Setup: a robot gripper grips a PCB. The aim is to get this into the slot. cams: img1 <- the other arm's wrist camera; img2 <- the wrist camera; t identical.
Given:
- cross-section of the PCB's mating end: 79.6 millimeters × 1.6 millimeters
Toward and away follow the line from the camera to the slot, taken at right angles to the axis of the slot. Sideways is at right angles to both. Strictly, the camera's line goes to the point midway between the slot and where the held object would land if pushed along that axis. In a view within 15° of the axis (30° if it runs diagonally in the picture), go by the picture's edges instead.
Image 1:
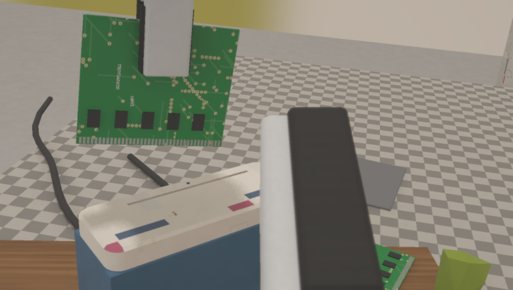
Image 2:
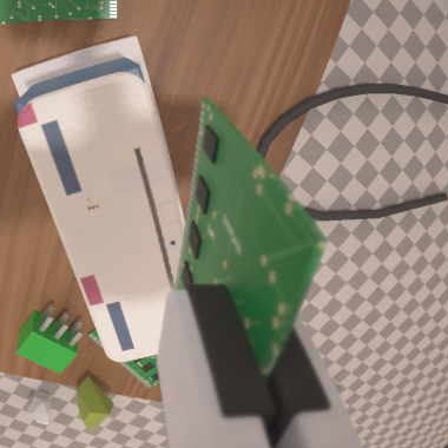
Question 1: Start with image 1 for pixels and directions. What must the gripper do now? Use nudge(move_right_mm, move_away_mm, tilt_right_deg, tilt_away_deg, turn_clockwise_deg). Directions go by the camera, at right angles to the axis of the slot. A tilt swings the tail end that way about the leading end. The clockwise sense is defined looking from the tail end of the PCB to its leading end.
nudge(22.5, 3.2, -6, -1, -18)
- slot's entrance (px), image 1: (191, 186)
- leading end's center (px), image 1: (151, 144)
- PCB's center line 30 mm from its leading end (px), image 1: (157, 93)
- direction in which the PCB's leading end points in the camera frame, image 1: [-0.17, 0.91, 0.38]
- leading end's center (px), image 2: (187, 223)
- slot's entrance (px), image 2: (162, 245)
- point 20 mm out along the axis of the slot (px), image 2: (171, 272)
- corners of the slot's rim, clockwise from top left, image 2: (135, 153), (140, 151), (182, 319), (177, 320)
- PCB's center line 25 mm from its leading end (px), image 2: (205, 273)
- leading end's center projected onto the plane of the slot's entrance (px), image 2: (171, 190)
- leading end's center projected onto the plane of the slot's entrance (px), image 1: (152, 189)
